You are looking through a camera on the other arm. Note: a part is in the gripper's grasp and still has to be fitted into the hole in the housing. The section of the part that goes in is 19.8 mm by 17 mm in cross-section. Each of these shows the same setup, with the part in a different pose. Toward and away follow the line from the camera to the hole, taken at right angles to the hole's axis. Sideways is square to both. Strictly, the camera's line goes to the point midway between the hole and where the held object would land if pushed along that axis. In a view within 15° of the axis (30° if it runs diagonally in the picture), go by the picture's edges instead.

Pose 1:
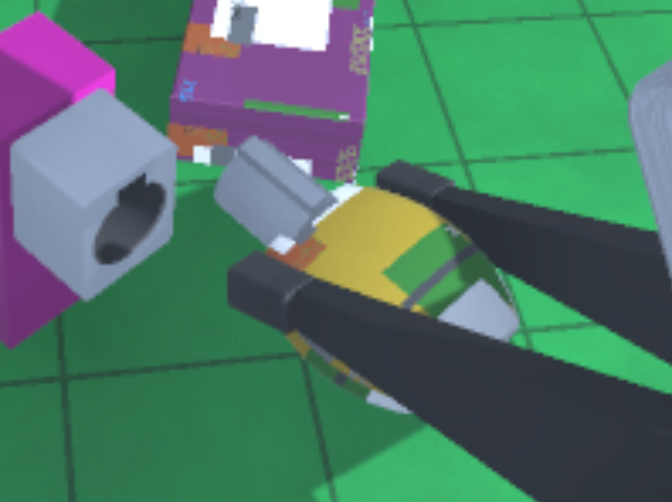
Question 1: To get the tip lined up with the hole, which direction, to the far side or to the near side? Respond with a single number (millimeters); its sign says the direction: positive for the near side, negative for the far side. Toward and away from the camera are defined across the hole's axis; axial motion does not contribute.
11.8

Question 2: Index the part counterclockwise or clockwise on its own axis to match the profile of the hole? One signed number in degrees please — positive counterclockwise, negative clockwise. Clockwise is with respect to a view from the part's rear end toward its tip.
-5
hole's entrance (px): x=130, y=223
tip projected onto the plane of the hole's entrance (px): x=218, y=153
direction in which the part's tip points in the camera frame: [-0.73, -0.55, 0.42]

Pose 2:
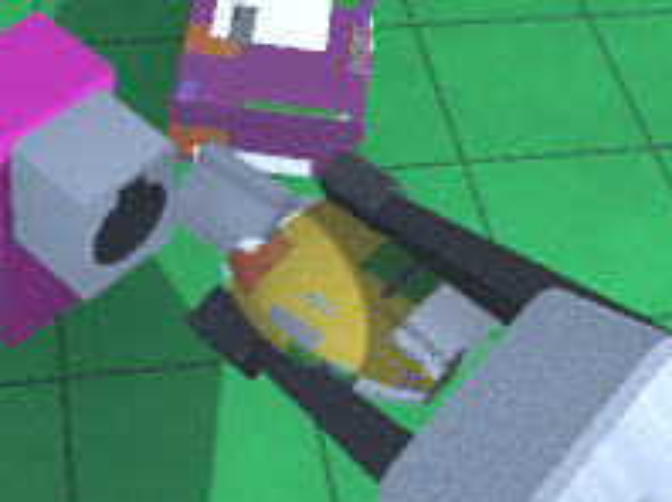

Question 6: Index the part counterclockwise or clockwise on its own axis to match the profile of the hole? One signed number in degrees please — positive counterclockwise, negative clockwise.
9
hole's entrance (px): x=130, y=223
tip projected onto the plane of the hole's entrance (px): x=171, y=166
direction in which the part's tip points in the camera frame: [-0.79, -0.45, 0.41]

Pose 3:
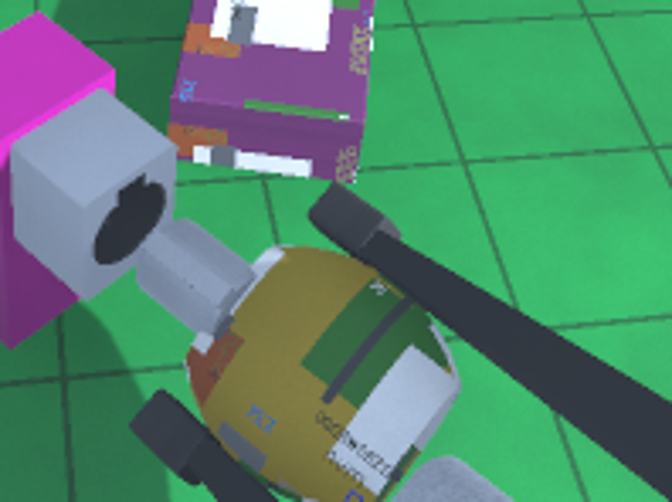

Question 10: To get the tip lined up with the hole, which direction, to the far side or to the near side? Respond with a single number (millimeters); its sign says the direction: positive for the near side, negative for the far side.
-0.1

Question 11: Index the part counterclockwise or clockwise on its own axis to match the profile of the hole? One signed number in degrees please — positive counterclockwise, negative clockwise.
-29
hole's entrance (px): x=130, y=223
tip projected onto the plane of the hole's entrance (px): x=129, y=224
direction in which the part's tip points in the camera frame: [-0.75, -0.47, 0.46]

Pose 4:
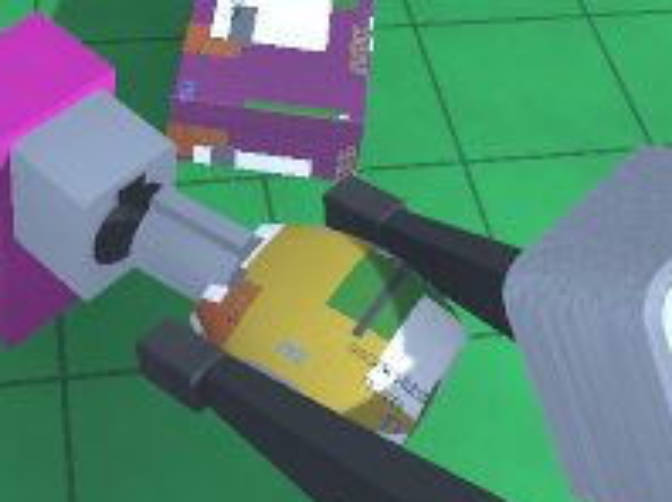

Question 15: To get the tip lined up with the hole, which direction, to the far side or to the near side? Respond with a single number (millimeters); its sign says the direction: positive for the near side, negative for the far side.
-5.2

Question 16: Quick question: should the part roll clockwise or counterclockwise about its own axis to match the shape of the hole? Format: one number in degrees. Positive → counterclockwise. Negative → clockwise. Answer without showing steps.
1
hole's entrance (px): x=130, y=223
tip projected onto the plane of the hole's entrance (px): x=129, y=207
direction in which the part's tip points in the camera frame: [-0.86, -0.41, 0.31]

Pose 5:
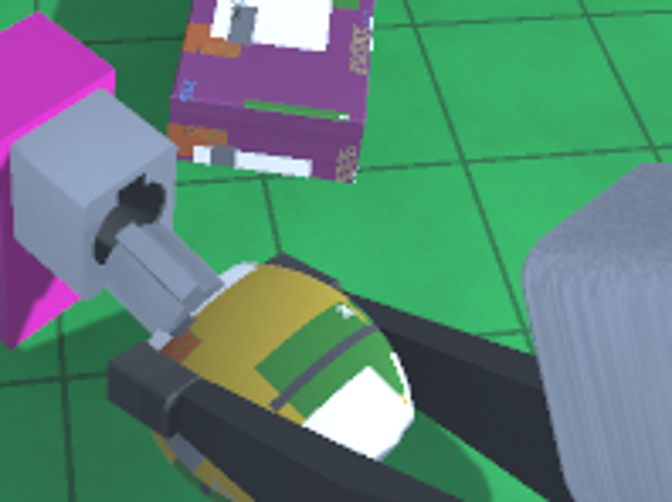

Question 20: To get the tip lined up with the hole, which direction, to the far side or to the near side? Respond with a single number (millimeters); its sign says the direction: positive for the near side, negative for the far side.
-3.1

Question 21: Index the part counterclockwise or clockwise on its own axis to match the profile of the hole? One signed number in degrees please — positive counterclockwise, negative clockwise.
-16
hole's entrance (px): x=130, y=223
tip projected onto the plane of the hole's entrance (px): x=111, y=235
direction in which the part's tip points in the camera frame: [-0.67, -0.48, 0.56]

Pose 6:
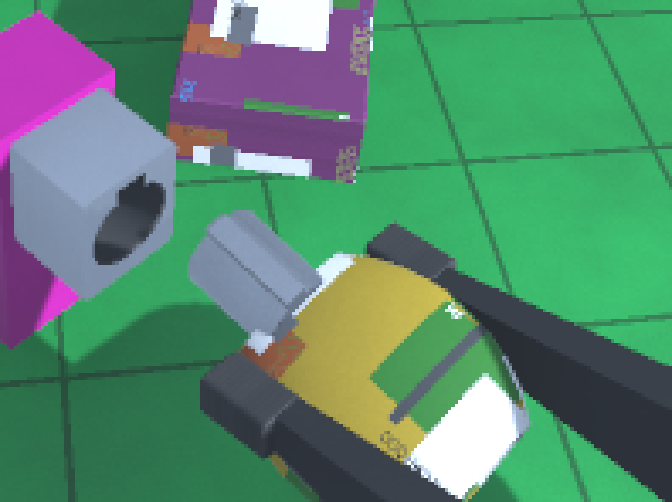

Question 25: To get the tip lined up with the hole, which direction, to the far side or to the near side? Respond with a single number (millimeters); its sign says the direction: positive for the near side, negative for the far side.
-14.2

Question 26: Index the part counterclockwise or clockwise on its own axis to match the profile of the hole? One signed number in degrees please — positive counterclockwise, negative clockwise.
-18
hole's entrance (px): x=130, y=223
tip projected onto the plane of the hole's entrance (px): x=130, y=171
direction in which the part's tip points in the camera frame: [-0.72, -0.58, 0.39]

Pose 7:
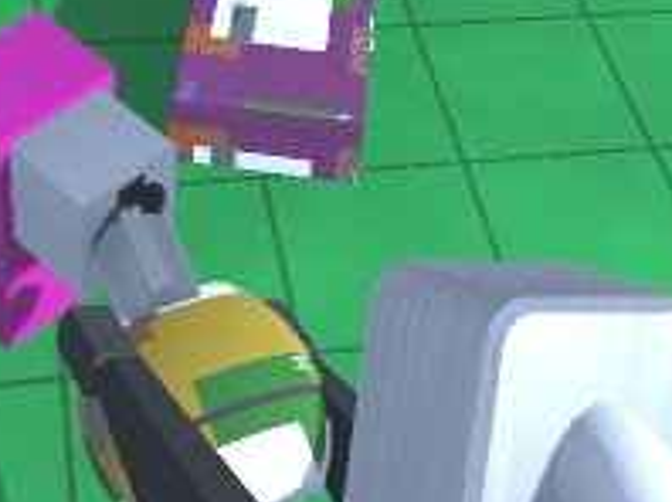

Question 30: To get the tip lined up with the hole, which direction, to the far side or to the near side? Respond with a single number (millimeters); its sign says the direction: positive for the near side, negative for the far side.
-0.9

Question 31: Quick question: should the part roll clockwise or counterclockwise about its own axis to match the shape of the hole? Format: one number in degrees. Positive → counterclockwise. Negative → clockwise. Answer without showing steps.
-7
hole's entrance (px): x=130, y=223
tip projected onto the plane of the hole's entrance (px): x=121, y=230
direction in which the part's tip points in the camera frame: [-0.39, -0.63, 0.67]

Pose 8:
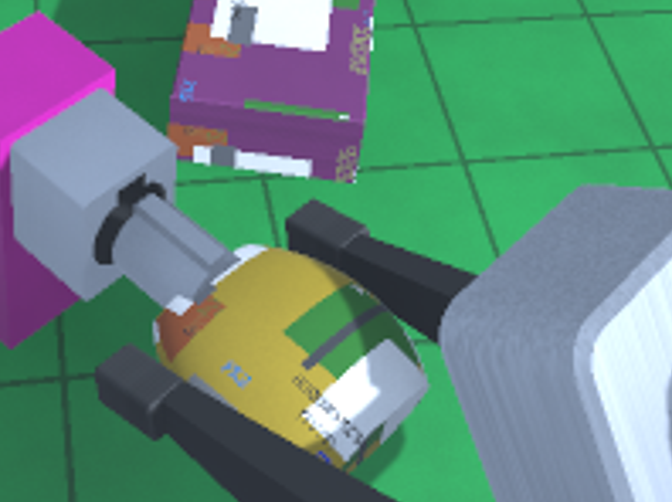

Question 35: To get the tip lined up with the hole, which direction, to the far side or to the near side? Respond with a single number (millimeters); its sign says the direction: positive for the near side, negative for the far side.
0.0

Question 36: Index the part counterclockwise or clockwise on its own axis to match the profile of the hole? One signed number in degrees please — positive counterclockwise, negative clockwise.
0
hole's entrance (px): x=130, y=223
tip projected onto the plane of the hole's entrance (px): x=130, y=223
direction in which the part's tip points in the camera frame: [-0.74, -0.50, 0.46]
